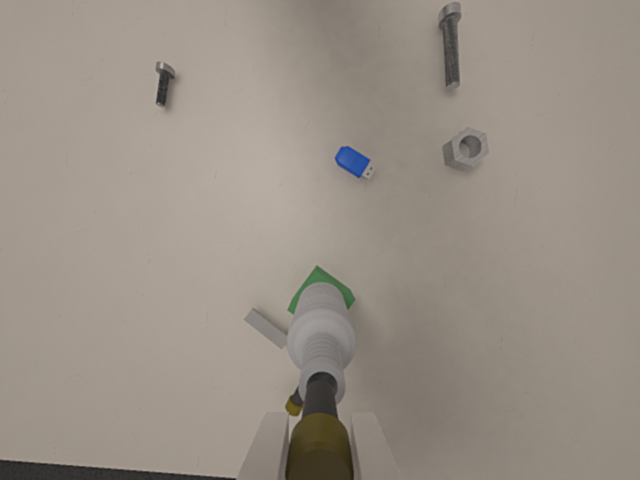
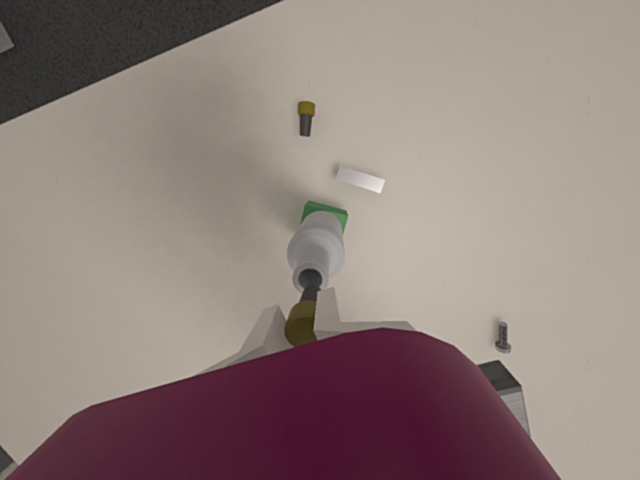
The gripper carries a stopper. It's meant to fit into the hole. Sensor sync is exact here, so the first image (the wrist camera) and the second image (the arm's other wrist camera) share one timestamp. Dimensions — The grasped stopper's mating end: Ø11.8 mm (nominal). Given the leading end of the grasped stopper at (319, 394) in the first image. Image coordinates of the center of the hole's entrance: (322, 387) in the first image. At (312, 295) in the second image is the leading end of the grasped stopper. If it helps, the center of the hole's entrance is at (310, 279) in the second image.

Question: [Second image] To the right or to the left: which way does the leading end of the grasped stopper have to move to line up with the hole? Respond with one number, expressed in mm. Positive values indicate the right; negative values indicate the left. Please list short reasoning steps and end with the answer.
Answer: Tip at (312, 295), hole at (310, 279)
Gap along the axis ≈ 9.6 mm
Pushed straight in, it lands at (314, 285)
Its miss has a component of 5.4 px to the right
Scale that way ≈ 1.91 px/mm
Offset = 5.4 / 1.91 = 2.8 mm
Final answer: -2.8
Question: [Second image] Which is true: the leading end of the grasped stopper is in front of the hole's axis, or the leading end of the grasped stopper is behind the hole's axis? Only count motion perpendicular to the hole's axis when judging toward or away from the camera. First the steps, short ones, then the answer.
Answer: The second image: tip at (312, 295), hole at (310, 279)
The first image: tip at (319, 394), hole at (322, 387)
Let g be the gap along the axis, d the offset away from the second image's camera, and s the offset to the right in the second image
s ≈ 2.8 mm
In the second image it looks 6.9 mm out along the axis: 0.45 g + 0.89 d - 0.02 s = 6.9
In the first image it looks 2.2 mm out along the axis: 0.57 g - 0.69 d - 0.44 s = 2.2
Solving: g = 9.6 mm, d = 3.0 mm
Final answer: Behind
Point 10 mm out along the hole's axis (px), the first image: (322, 405)
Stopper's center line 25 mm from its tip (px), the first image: (319, 465)
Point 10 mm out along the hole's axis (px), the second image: (308, 288)
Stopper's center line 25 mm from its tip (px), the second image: (307, 328)
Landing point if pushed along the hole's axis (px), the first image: (320, 377)
